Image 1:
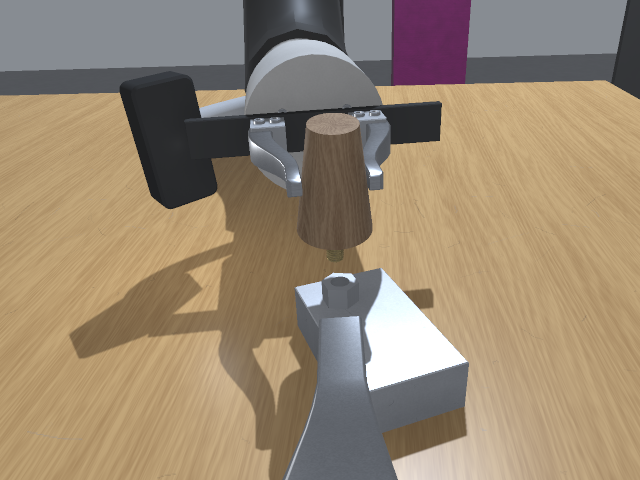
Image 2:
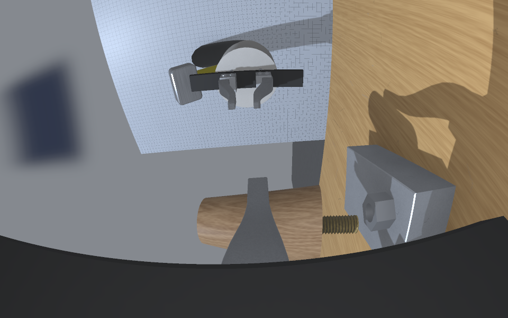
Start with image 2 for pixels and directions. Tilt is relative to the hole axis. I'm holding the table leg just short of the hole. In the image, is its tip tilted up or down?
Down
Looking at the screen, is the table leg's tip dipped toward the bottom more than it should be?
Yes
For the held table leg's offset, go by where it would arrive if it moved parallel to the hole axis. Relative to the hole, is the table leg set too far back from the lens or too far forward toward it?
Too far forward toward the lens, 5.5 mm.
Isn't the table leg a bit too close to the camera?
Yes
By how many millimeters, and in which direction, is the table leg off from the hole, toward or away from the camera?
5.5 mm toward the camera
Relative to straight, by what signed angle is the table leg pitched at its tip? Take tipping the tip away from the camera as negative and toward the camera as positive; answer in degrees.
+6°
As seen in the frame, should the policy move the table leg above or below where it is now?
Above
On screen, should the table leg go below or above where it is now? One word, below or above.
above
